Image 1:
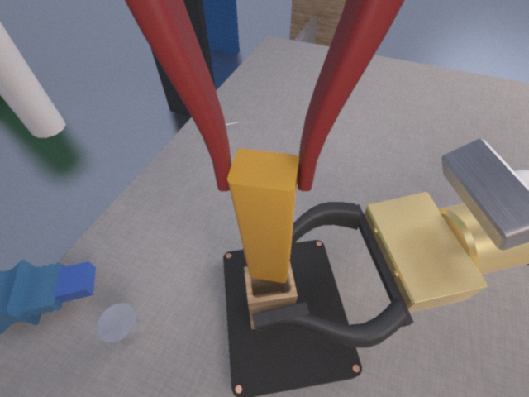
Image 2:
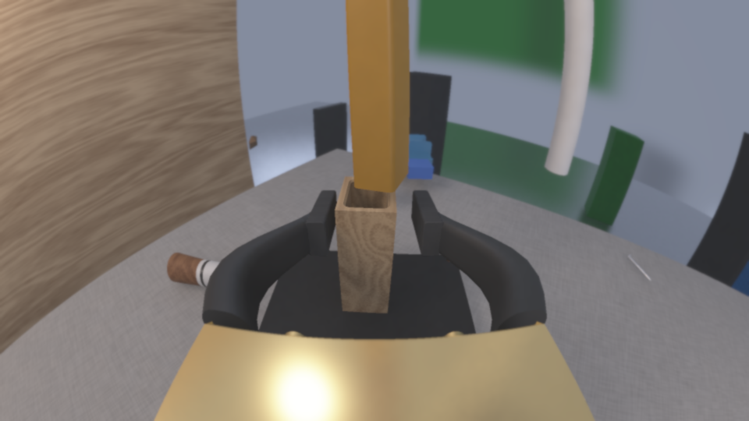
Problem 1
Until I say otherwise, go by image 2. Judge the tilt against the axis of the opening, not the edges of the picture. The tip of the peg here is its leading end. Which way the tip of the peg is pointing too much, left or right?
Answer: It points too much to the right.

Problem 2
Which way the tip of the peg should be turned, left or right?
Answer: It should be turned to the left.

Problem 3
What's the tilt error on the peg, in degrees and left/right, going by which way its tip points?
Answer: 3° right

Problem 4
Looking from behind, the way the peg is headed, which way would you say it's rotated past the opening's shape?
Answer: Clockwise.

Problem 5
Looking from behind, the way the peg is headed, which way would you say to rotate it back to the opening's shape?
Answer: Counterclockwise.

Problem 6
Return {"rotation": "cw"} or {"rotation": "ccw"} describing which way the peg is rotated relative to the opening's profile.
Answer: {"rotation": "cw"}

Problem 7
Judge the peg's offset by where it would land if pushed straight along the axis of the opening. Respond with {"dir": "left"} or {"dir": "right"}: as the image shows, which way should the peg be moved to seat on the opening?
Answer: {"dir": "left"}

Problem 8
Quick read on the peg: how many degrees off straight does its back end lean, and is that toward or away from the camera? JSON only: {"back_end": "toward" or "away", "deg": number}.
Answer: {"back_end": "away", "deg": 3}

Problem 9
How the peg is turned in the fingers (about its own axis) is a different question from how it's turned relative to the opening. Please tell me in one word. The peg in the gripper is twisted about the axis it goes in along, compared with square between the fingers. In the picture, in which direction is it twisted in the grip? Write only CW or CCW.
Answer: CW

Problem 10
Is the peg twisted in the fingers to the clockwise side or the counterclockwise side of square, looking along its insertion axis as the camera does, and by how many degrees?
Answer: the clockwise side, 11 degrees

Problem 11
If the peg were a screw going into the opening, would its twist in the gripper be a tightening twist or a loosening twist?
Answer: It would be a tightening twist of 11 degrees.
